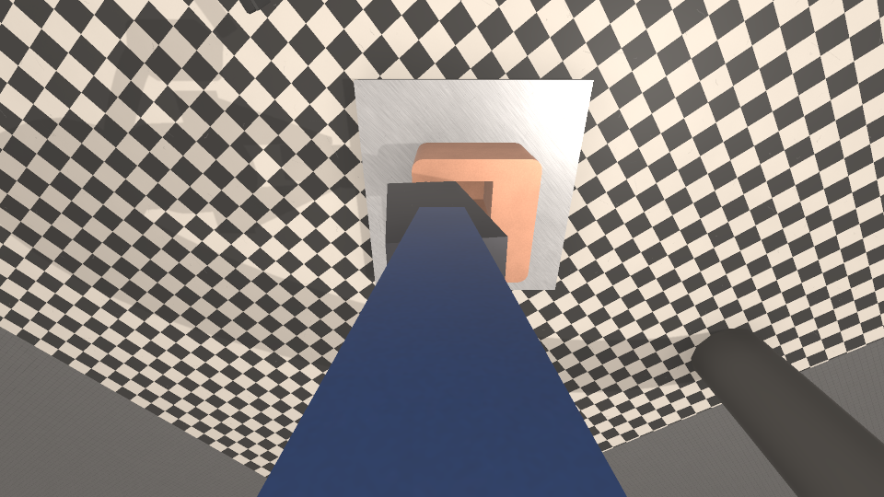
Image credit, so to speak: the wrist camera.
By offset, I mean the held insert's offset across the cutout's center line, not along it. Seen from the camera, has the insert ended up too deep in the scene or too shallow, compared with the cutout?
Too shallow
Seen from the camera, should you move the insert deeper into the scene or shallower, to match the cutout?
Deeper
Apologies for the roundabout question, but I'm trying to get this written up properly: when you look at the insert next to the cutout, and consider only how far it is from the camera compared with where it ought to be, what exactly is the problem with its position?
It's too close to the camera
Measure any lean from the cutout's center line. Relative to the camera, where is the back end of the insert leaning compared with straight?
Toward the camera
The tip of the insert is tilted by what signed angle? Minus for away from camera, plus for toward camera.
-6°
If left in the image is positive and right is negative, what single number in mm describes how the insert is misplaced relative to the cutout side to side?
+22.1 mm
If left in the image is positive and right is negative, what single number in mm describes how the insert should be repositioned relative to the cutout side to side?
-22.1 mm
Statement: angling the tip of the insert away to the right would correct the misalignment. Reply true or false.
true
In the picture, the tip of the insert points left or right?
left
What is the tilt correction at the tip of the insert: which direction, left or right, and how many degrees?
Right, 8°
